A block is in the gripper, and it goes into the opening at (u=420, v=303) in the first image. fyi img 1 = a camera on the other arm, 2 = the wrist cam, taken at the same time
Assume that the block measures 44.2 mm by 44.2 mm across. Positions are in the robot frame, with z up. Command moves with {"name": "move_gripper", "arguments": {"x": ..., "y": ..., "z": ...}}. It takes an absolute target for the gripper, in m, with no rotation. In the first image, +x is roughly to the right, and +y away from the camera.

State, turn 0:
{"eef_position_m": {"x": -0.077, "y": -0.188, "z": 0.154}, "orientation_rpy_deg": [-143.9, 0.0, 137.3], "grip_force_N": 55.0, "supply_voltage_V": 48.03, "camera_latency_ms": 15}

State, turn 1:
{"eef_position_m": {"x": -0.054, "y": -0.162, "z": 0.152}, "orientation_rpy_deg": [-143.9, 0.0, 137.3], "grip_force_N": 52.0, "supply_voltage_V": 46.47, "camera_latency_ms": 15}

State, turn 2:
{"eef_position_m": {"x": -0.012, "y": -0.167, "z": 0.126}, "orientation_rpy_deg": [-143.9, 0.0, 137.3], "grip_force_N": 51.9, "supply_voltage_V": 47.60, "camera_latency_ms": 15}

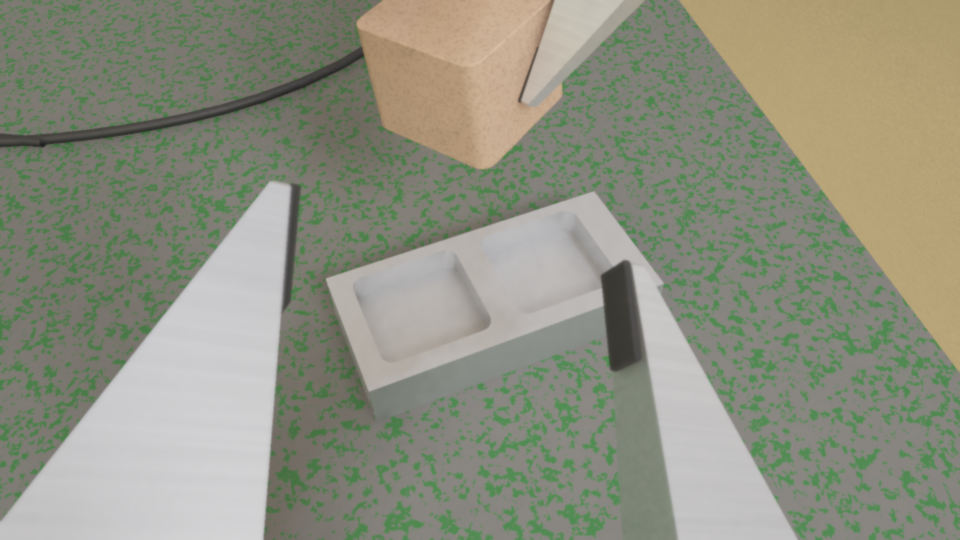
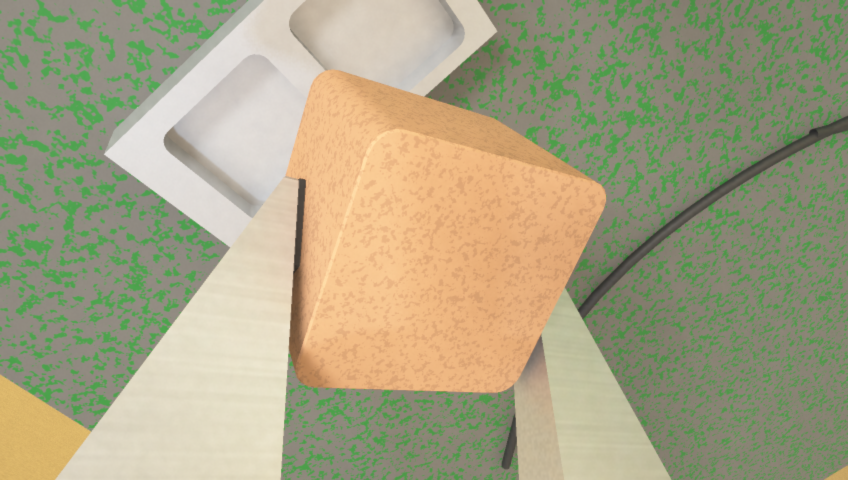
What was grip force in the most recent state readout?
51.9 N

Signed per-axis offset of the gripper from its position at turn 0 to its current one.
{"x": 0.065, "y": 0.021, "z": -0.028}

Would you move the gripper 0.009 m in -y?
{"name": "move_gripper", "arguments": {"x": -0.012, "y": -0.176, "z": 0.126}}
